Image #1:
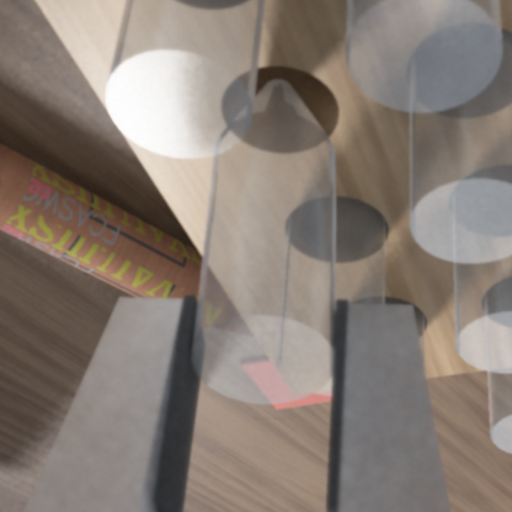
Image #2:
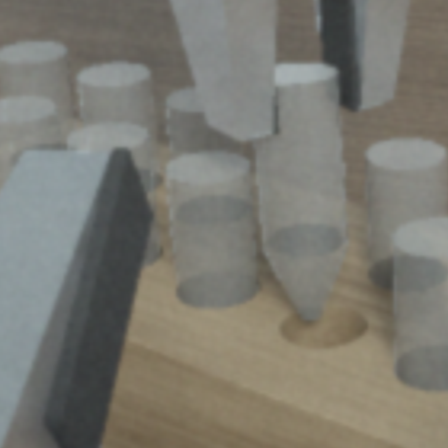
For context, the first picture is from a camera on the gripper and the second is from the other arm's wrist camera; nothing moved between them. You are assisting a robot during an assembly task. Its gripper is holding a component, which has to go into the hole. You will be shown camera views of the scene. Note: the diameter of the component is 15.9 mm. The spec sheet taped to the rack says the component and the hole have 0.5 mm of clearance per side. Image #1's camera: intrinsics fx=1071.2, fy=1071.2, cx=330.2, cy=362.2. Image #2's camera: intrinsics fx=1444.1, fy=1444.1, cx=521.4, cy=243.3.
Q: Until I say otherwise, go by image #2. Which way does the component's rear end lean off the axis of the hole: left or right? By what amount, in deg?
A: 1° left
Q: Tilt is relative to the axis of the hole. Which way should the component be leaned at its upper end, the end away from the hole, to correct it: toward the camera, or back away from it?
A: Toward the camera
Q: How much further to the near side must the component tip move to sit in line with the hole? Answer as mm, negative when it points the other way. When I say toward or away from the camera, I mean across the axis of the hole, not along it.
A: +3.6
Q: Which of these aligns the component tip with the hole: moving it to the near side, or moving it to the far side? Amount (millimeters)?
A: 3.6 mm to the near side
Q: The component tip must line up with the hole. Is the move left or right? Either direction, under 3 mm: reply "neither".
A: neither
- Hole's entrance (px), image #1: (280, 111)
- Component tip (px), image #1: (278, 91)
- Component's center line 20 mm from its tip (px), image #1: (273, 190)
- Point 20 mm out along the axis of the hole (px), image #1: (270, 220)
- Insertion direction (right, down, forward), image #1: [0.04, -0.84, 0.54]
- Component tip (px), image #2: (311, 316)
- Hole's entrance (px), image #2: (323, 326)
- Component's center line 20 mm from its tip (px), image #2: (304, 218)
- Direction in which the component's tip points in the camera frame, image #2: [0.02, 0.94, 0.35]
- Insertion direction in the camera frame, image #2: [-0.02, 0.90, 0.44]
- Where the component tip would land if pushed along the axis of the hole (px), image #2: (311, 318)
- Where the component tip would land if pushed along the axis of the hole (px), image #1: (278, 89)
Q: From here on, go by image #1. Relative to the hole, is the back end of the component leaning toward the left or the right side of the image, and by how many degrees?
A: Toward the right side, 2 degrees
